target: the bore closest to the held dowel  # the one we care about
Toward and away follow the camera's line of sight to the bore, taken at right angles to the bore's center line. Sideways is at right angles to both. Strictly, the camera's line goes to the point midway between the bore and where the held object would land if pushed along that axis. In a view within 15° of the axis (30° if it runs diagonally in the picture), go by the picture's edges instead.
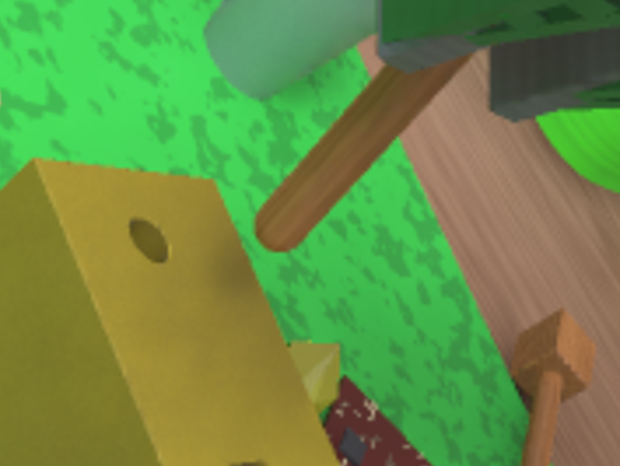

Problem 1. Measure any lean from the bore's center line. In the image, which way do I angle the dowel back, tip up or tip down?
Tip up
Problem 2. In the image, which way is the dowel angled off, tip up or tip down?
Tip down
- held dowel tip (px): [264, 243]
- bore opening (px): [150, 239]
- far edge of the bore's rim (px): [161, 230]
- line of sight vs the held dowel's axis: 62°
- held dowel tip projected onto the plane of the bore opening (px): [185, 305]
